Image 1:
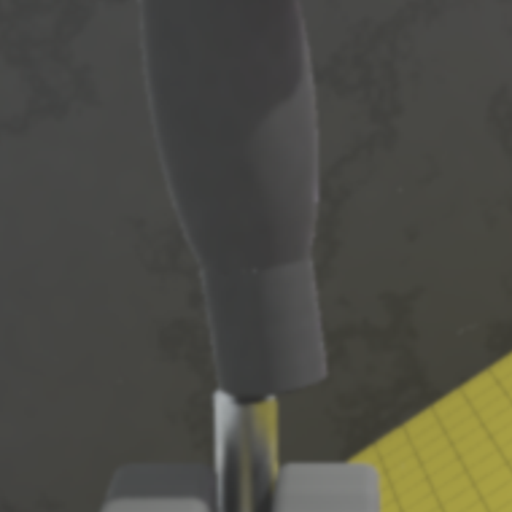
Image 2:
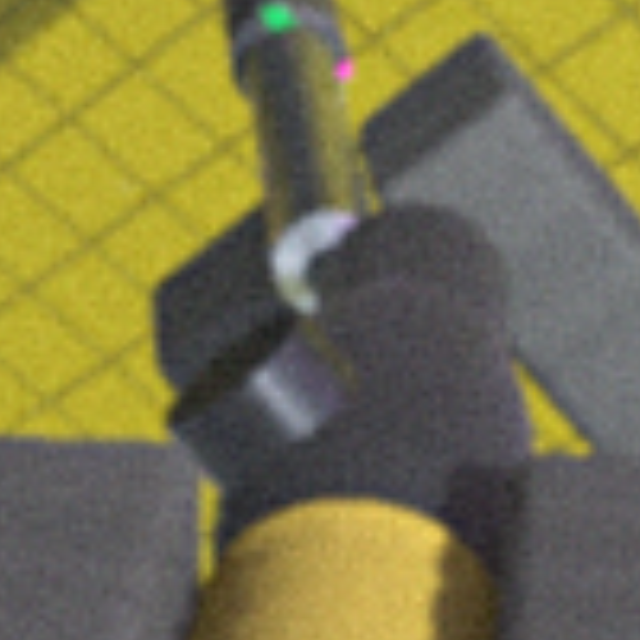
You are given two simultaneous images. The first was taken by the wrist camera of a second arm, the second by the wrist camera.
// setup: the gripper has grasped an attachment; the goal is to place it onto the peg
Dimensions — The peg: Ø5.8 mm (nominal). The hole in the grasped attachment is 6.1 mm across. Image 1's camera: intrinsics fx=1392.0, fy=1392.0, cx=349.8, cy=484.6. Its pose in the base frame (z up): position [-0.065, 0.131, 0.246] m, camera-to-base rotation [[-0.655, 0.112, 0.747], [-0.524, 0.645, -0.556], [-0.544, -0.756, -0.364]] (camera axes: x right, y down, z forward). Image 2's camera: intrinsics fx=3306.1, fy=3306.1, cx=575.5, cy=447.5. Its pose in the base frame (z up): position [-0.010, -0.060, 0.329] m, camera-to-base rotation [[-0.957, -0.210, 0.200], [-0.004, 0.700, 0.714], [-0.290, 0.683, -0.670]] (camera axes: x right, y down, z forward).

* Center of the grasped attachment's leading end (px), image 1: (273, 384)
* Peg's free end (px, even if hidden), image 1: (244, 381)
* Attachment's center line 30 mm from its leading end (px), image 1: (224, 44)
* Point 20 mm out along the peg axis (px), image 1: (237, 167)
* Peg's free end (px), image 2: (331, 274)
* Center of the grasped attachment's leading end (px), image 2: (416, 291)
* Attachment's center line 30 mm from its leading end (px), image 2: (372, 532)
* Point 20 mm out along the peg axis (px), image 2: (360, 420)
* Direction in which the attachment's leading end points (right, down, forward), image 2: [0.02, -0.40, 0.92]
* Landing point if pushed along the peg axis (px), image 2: (414, 285)
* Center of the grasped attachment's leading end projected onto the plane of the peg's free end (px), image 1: (273, 393)
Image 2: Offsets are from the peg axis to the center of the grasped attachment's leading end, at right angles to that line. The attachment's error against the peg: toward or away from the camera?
Away
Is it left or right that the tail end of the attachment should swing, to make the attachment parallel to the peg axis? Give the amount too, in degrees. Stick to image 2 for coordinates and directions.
Right, 9 degrees
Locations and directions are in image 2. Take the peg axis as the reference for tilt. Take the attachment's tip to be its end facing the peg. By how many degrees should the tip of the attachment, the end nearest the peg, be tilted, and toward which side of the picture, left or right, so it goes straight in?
9° to the left
